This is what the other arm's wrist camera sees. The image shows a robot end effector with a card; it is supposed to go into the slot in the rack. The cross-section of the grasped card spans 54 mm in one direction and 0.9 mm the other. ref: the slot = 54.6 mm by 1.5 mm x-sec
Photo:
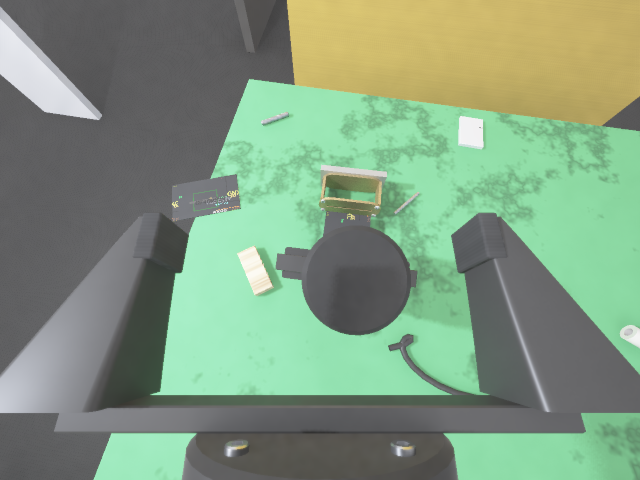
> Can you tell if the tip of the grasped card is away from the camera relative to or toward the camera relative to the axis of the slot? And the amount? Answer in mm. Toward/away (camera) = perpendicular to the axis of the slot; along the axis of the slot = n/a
Unclear from this view: probably between 6.0 mm toward and 5.0 mm away. A closer look or another angle would help.
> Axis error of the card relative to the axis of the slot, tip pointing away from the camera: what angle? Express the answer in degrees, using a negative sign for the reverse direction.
0.0
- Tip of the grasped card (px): (348, 213)
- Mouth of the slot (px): (348, 208)
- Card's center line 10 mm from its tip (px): (347, 221)
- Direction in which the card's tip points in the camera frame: [0.13, -0.92, 0.36]
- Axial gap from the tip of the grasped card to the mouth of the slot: 6.9 mm
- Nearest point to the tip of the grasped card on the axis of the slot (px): (348, 213)
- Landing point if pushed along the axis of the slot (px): (349, 208)
